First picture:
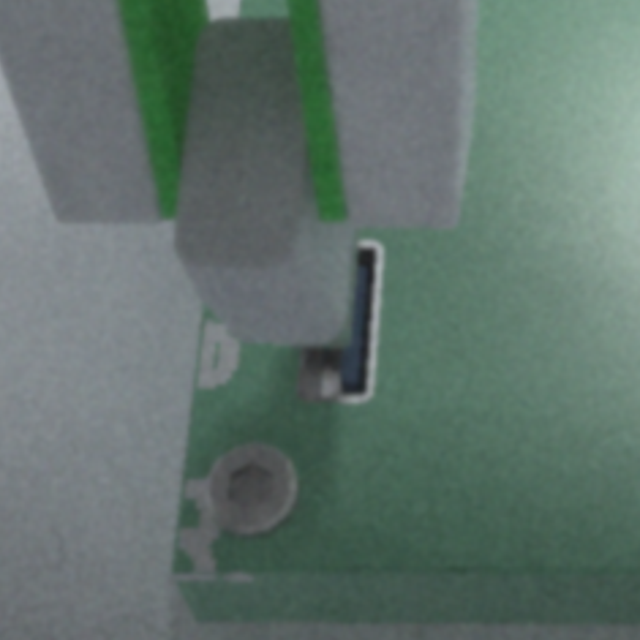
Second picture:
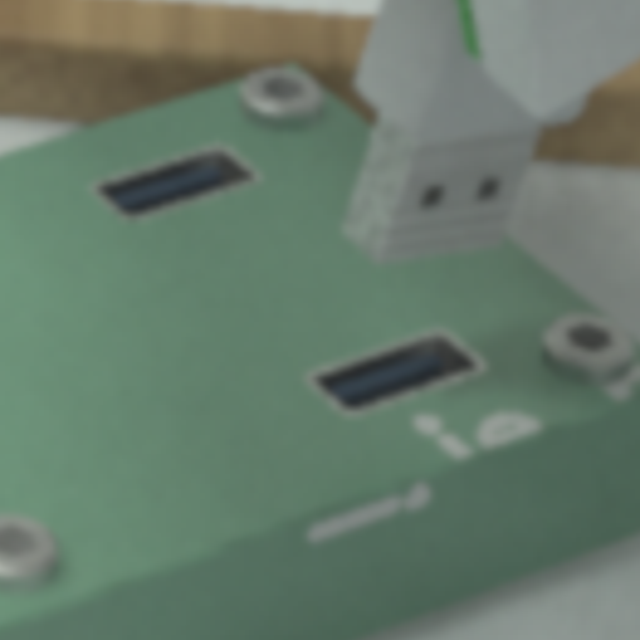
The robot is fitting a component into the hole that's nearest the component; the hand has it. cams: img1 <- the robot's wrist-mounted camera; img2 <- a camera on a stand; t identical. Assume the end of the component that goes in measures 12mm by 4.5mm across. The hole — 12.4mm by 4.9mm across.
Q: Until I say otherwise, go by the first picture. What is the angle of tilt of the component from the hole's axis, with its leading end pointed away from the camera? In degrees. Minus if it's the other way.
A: +8.3
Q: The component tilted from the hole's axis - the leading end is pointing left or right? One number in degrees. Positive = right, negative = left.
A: +6.1
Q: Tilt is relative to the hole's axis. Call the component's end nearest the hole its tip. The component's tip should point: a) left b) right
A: a
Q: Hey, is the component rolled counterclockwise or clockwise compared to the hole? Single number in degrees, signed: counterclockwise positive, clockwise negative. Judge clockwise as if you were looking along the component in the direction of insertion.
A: -1.5
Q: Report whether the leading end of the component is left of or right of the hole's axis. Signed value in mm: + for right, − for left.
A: -0.2
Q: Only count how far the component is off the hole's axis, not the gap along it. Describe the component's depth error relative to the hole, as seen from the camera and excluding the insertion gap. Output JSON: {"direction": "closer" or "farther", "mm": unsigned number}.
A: {"direction": "closer", "mm": 0.7}
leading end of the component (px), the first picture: (326, 265)
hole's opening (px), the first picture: (340, 319)
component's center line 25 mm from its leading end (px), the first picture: (260, 162)
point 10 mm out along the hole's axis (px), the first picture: (329, 265)
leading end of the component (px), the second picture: (420, 239)
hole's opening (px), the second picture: (395, 372)
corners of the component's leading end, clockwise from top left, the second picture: (339, 231), (465, 214), (501, 248), (374, 266)
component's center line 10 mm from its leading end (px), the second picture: (458, 126)
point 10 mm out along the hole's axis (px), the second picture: (409, 261)
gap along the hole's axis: 11.7 mm
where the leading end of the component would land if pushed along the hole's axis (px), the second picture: (404, 370)
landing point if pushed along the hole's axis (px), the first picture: (339, 329)
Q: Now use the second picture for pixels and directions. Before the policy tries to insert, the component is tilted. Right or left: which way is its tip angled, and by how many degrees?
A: Left, 9.6 degrees
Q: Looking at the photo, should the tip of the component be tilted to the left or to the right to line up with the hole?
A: To the right.
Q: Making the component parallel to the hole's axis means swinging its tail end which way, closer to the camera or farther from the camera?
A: closer
